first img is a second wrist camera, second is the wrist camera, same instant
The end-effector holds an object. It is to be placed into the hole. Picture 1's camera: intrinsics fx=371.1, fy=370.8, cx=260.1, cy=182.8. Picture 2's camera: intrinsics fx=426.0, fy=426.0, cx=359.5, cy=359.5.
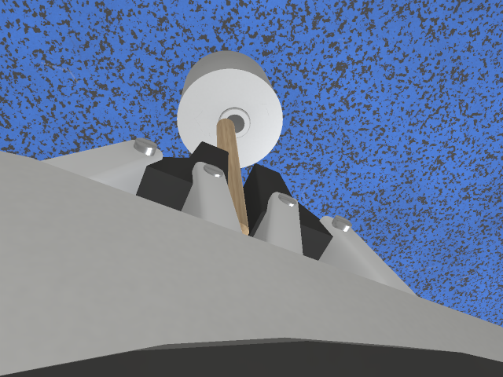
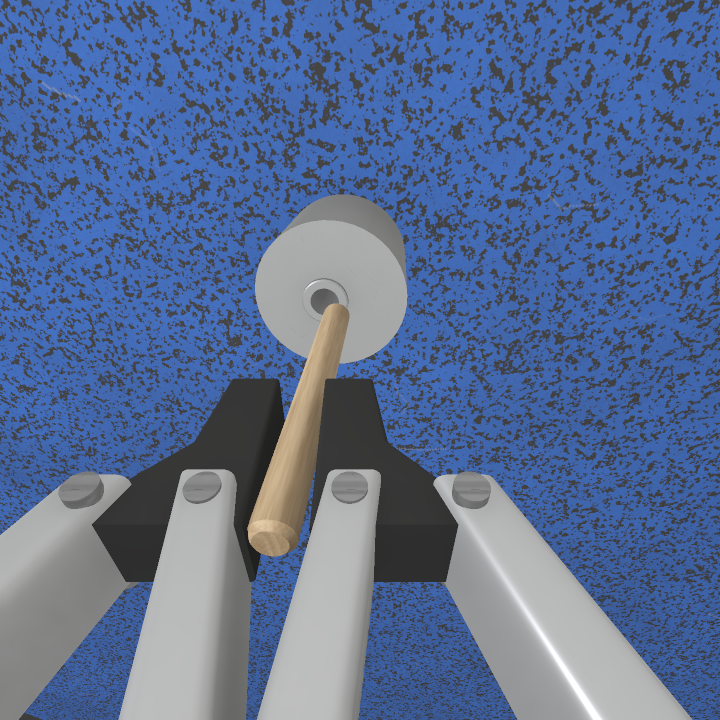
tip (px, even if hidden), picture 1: (225, 125)
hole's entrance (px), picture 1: (234, 123)
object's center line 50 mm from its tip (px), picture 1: (230, 191)
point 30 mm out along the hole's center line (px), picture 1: (239, 154)
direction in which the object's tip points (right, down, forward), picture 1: [-0.11, -0.49, 0.86]
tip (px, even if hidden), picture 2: (337, 313)
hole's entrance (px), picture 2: (324, 302)
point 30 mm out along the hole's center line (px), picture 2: (305, 354)
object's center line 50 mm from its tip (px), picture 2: (301, 437)
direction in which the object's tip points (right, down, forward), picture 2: [0.08, -0.51, 0.86]
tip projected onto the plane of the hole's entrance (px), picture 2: (340, 303)
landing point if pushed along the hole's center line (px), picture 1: (224, 119)
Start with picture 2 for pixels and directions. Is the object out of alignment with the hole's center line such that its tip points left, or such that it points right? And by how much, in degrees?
0°
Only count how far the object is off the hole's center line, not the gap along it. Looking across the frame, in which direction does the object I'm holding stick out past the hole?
To the right.
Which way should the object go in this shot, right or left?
It should go left.
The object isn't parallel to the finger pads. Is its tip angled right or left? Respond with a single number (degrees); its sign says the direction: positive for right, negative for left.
4
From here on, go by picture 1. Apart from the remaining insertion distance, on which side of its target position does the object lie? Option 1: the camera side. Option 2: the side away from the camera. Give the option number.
1
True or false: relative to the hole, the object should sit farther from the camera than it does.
True
